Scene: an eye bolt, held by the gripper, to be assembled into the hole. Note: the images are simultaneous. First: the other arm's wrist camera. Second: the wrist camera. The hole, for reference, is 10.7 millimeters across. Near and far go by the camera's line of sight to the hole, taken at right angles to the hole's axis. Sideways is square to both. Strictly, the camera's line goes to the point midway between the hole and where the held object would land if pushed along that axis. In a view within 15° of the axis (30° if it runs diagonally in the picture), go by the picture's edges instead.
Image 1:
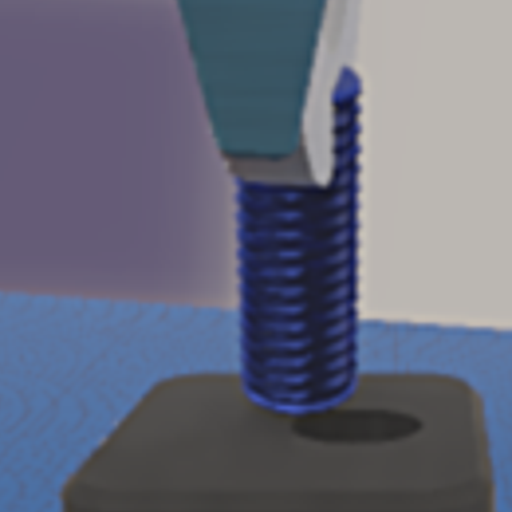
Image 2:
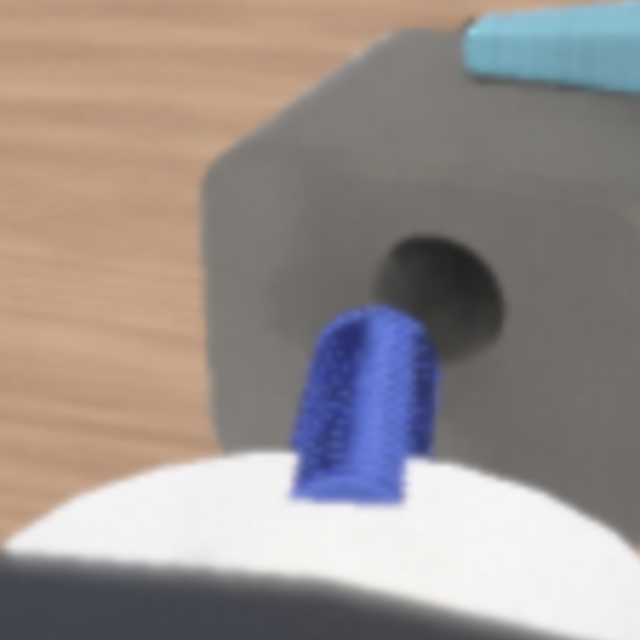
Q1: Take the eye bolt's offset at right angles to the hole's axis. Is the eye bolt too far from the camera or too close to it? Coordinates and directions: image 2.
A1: Too far from the camera, by 6.5 mm.
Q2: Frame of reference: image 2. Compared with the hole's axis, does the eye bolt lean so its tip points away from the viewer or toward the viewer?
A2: Away
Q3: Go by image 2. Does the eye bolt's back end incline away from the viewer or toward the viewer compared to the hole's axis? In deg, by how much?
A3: 13° toward
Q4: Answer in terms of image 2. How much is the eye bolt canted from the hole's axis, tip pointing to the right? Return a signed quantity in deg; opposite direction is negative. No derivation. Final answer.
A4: -13
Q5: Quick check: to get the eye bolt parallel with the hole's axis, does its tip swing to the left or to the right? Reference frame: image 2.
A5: Right
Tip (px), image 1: (299, 385)
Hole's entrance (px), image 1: (356, 425)
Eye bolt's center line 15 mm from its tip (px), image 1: (298, 223)
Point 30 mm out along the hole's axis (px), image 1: (352, 49)
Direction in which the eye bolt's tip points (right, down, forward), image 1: [-0.04, 0.88, 0.48]
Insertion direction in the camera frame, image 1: [0.00, 0.98, 0.18]
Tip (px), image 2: (375, 364)
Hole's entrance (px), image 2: (437, 300)
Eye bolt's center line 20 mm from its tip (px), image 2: (353, 492)
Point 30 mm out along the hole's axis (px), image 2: (264, 497)
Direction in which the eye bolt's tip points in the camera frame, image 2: [0.04, -0.27, 0.96]
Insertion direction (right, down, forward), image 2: [0.35, -0.29, 0.89]
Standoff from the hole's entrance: 2.4 mm
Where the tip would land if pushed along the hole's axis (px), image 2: (387, 351)
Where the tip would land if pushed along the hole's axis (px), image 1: (300, 412)
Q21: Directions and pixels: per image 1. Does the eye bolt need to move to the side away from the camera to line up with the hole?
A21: No
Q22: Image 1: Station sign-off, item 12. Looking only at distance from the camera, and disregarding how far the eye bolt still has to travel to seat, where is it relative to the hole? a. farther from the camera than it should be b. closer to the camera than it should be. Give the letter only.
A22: a
